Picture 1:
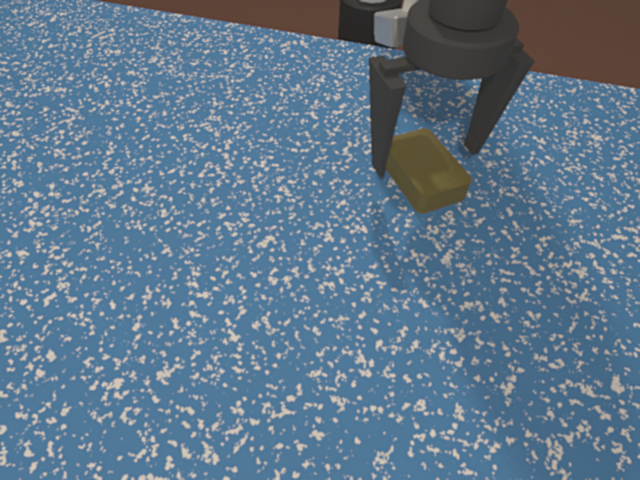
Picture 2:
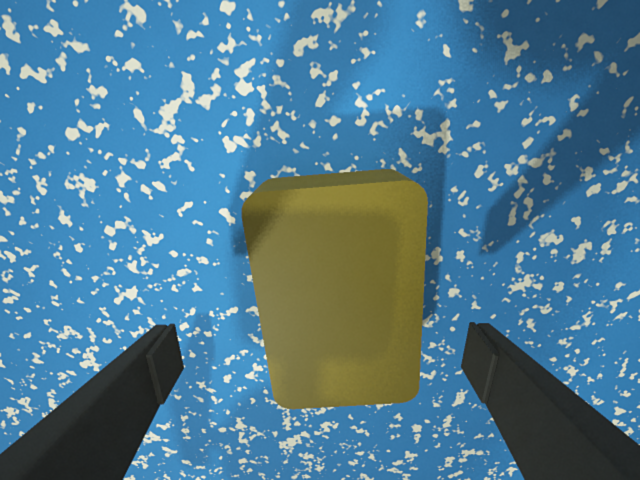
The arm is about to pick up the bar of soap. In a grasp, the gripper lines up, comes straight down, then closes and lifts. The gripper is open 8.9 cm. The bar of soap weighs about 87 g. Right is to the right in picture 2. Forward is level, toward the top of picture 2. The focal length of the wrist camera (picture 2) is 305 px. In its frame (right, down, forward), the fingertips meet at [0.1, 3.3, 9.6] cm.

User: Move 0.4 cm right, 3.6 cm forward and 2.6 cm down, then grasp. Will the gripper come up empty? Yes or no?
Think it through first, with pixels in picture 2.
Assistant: Open fingertips: [206, 212] and [460, 211]
Their height above the table: 0.6 cm
Way in: clear.
The fingers overlap it by 1.8 cm from their tips.
Width at the pads: 5.4 cm
Once gripped, the pads press on it head-on.
Weight: about 87 g
Center of mass: [338, 293], 2.9 cm horizontally from the middle of where it's gripped
The pads can hold that.
Answer: No

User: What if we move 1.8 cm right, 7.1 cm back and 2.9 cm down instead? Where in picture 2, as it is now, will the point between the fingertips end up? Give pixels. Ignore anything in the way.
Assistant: [359, 425]

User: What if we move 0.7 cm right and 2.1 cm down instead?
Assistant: [340, 308]

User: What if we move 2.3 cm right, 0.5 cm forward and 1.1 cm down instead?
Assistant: [389, 312]
